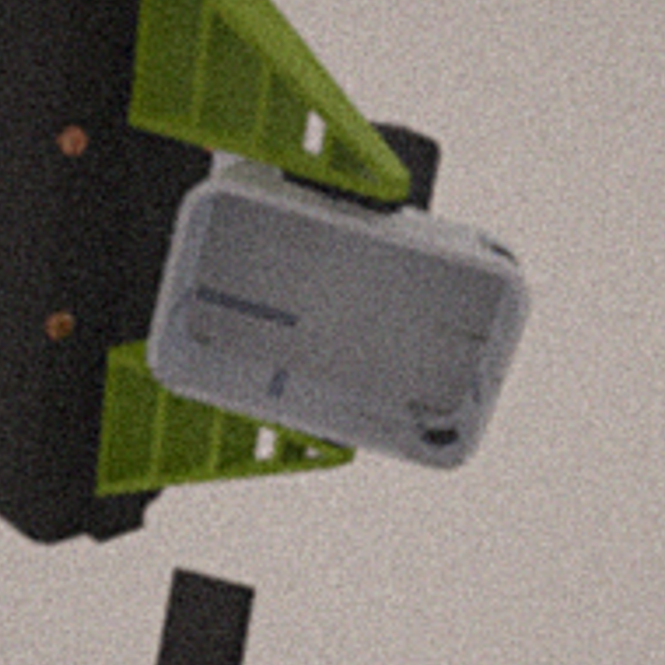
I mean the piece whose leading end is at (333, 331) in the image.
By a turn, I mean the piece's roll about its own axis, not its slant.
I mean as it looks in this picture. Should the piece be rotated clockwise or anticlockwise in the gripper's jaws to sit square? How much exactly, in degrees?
Anticlockwise, 6 deg
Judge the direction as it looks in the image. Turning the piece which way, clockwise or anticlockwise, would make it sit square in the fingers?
Anticlockwise
